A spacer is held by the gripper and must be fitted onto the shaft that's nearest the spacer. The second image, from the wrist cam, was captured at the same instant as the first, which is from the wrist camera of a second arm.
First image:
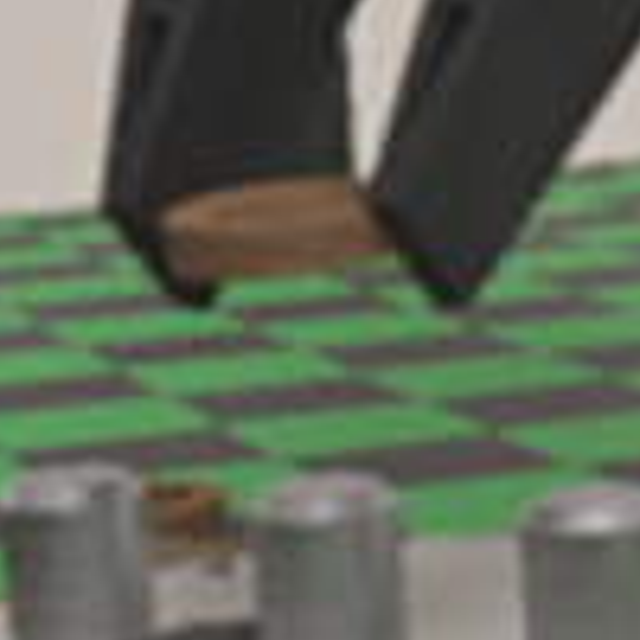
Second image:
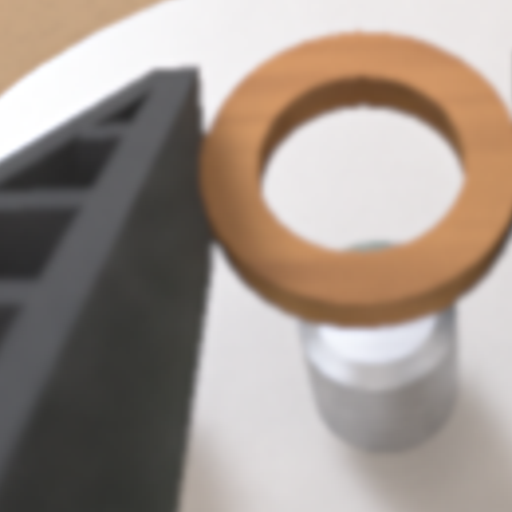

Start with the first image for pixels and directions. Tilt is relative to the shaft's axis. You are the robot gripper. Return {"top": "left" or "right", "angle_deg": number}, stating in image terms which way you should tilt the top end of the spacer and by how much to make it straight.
{"top": "right", "angle_deg": 4}

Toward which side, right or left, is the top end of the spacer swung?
left

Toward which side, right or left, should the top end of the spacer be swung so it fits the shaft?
right

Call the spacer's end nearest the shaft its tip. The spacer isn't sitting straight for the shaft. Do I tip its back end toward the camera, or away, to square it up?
Away

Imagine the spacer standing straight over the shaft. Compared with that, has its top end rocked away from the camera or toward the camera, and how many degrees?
Toward the camera, 4 degrees.
